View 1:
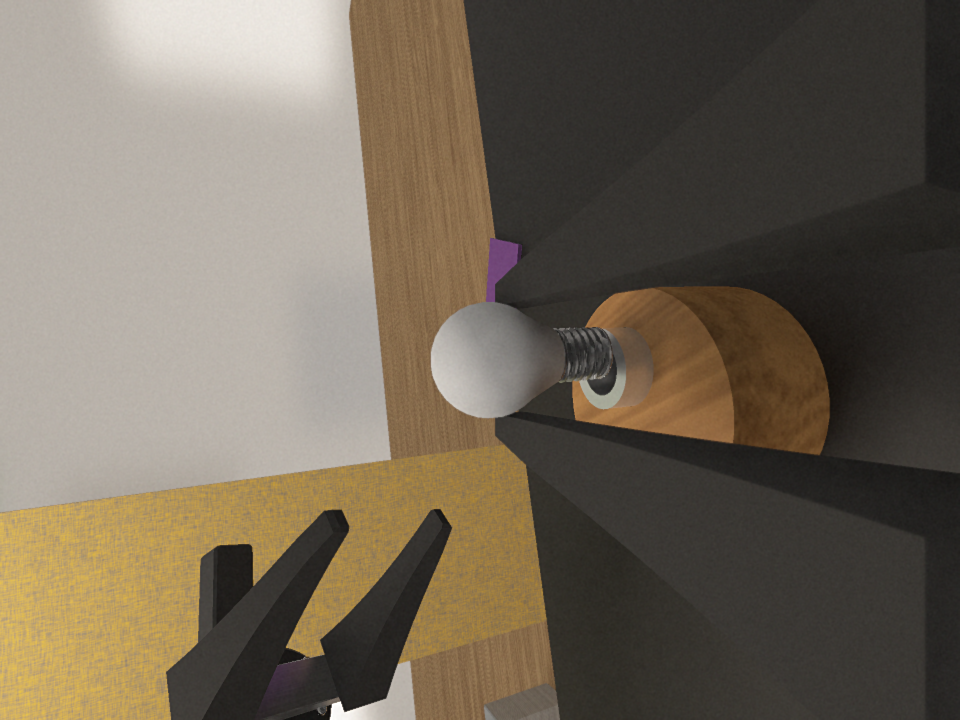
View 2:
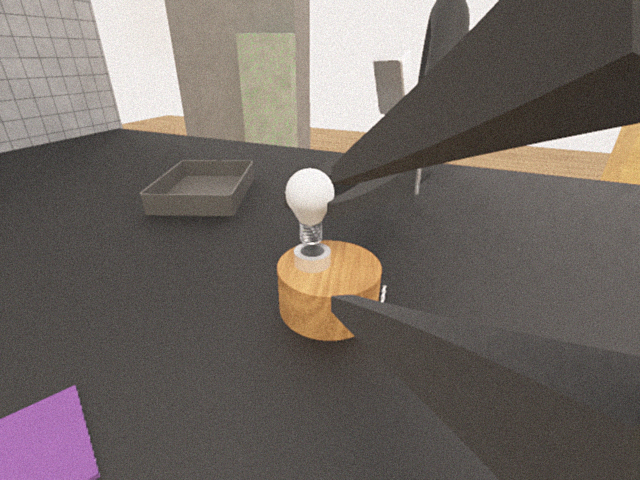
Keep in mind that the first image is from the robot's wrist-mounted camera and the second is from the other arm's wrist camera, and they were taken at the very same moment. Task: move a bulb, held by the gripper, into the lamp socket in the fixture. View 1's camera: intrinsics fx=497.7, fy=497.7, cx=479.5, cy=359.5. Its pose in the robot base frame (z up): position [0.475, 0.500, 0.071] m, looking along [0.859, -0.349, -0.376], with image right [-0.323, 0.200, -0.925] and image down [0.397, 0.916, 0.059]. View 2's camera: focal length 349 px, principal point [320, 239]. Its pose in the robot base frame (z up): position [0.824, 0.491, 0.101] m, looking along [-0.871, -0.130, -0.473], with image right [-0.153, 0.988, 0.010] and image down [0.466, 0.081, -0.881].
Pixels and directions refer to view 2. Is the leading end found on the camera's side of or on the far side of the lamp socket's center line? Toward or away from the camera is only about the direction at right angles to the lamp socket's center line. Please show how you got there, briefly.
View 2: leading end at [311, 239], lamp socket at [312, 250]
View 1: leading end at [598, 352], lamp socket at [599, 368]
Let g be the gap along the axis, d the offset away from view 2's camera, and s the offset to the right in view 2
s ≈ -0.9 mm
In view 2 it looks 8.5 mm out along the axis: 0.87 g + 0.5 d = 8.5
In view 1 it looks -0.1 mm out along the axis: 0.81 g - 0.5 d - 0.29 s = -0.1
Solving: g = 4.8 mm, d = 8.6 mm
Answer: far side
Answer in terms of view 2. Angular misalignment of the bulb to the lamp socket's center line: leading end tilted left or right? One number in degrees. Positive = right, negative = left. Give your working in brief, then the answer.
Leading end at [311, 239]
50 mm back along its center line: [309, 175]
If it were straight, that would be at [310, 175]
The difference has a component of 1.6 px left
At about 1.47 px/mm, that's 1.6 / 1.47 = 1.1 mm
Its rear end leans asin(1.1 / 50) = 1° that way, so its leading end points right
Answer: 1
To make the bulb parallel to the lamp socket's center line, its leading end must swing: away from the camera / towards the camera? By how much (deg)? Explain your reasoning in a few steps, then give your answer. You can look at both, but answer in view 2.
Leading end at [311, 239]
50 mm back along its center line: [309, 175]
If it were straight, that would be at [310, 175]
The difference has a component of 0.8 px towards the camera
At about 0.46 px/mm, that's 0.8 / 0.46 = 1.7 mm
Its rear end leans asin(1.7 / 50) = 2° that way, so its leading end points away from the camera
Answer: towards, 2 deg
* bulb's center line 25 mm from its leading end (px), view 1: [527, 357]
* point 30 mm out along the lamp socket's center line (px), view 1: [519, 375]
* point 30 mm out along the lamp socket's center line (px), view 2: [312, 213]
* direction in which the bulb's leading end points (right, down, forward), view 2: [0.01, 0.86, 0.51]
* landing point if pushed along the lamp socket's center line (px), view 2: [311, 245]
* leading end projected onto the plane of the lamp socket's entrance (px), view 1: [611, 352]
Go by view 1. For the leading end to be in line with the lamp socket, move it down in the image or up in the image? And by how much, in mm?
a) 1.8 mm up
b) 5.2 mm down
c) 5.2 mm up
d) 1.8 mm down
b
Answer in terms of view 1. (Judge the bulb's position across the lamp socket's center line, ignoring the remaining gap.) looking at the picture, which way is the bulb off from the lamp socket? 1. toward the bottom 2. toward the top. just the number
2
